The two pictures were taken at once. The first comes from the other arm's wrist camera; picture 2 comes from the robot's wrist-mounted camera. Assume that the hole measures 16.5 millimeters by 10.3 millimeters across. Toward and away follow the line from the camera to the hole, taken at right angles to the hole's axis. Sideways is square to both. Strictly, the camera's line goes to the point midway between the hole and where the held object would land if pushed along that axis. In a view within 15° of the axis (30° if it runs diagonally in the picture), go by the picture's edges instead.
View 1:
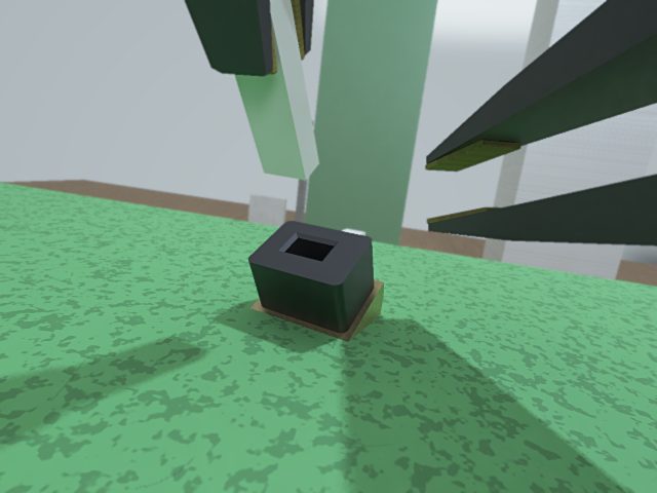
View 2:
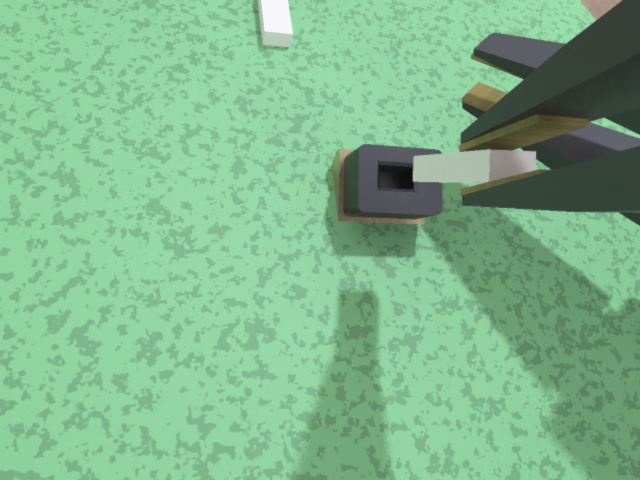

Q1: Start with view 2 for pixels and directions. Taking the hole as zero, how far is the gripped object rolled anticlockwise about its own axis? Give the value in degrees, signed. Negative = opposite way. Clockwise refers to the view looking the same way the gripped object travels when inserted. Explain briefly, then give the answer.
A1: Across its tip, its midline runs from [431, 182] to [432, 156]
Matched to the hole, that would run from [430, 182] to [432, 156]
So it's rolled about 2° anticlockwise
=> 2
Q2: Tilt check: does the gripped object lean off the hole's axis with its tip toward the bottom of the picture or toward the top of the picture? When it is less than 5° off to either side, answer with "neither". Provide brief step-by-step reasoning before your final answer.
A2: Tip at [431, 169]
30 mm back along its center line: [475, 168]
If it were straight, that would be at [472, 153]
The difference has a component of 14.6 px toward the bottom of the picture
At about 3.06 px/mm, that's 14.6 / 3.06 = 4.8 mm
Its rear end leans asin(4.8 / 30) = 9° that way, so its tip points toward the top of the picture
=> Up
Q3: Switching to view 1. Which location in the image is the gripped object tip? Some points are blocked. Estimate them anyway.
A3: [291, 168]
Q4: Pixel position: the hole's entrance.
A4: [308, 246]
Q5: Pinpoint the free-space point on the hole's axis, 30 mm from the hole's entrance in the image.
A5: [296, 174]
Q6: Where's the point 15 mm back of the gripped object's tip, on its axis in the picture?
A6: [281, 126]
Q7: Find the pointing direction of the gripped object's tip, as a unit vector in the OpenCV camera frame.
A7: [0.13, 0.70, 0.70]
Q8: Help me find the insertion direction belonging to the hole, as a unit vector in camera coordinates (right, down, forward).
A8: [0.10, 0.80, 0.59]
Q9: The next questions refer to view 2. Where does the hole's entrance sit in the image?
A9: [398, 176]
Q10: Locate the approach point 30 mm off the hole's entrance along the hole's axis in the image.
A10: [427, 164]
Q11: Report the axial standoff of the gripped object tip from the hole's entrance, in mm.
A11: 33.5
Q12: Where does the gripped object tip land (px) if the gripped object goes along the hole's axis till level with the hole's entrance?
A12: [398, 182]
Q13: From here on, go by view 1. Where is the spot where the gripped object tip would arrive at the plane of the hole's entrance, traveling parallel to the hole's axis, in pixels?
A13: [305, 249]
